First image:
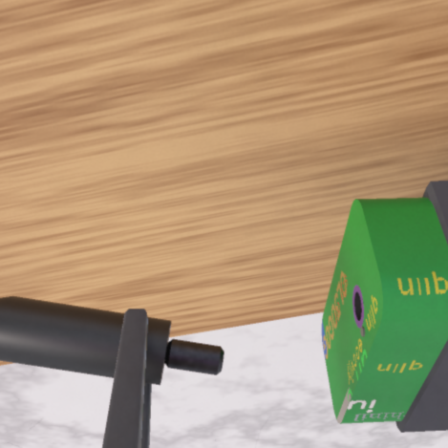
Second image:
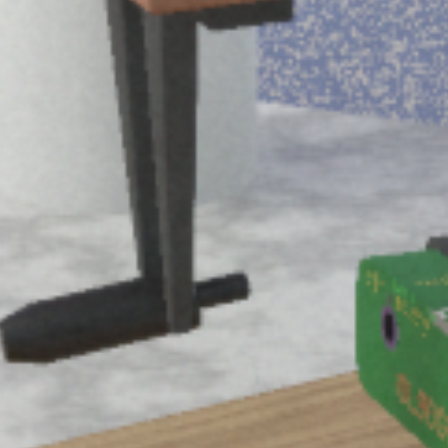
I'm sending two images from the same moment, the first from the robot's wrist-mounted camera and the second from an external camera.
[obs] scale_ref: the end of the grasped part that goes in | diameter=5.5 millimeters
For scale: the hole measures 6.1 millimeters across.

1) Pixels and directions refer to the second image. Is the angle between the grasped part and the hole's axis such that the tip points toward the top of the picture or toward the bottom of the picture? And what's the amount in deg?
6° up

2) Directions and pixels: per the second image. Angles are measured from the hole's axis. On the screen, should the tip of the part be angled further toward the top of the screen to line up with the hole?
No

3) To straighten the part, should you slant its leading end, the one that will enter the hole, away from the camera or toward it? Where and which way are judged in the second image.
away

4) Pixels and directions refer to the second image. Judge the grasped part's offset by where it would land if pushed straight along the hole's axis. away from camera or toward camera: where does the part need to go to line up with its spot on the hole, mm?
away from camera, 2.9 mm

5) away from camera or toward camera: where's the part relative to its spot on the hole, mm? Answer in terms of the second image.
toward camera, 2.9 mm
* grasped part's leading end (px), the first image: (222, 361)
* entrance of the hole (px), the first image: (358, 306)
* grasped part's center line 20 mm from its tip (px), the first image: (119, 345)
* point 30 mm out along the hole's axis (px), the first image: (214, 311)
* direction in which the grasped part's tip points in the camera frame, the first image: [0.99, 0.16, 0.03]
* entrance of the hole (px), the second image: (389, 327)
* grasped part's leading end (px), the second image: (248, 284)
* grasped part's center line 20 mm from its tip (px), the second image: (147, 307)
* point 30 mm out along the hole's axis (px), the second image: (245, 344)
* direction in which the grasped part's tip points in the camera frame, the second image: [0.96, -0.23, 0.15]
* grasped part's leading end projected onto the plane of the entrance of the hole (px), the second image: (387, 267)
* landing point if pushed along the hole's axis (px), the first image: (371, 355)
